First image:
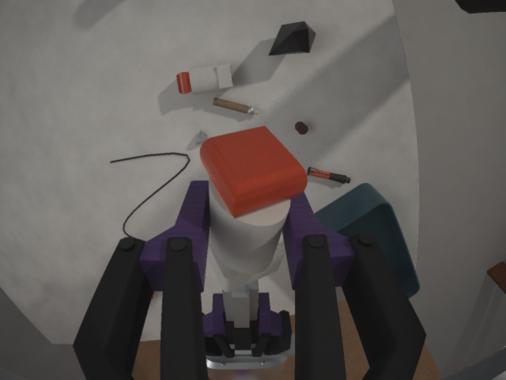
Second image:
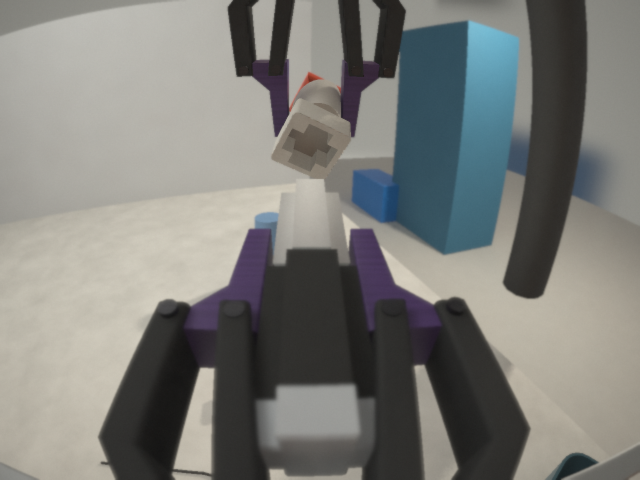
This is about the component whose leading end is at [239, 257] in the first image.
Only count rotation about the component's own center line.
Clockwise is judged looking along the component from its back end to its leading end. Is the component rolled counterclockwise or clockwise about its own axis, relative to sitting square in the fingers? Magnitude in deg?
counterclockwise, 26°
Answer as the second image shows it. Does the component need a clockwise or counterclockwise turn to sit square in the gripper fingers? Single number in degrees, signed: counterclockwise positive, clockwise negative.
+26
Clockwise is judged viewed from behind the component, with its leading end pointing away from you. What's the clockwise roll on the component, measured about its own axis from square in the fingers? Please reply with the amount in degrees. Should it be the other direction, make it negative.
-26
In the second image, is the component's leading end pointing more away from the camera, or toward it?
toward
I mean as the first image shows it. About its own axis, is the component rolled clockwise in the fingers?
no
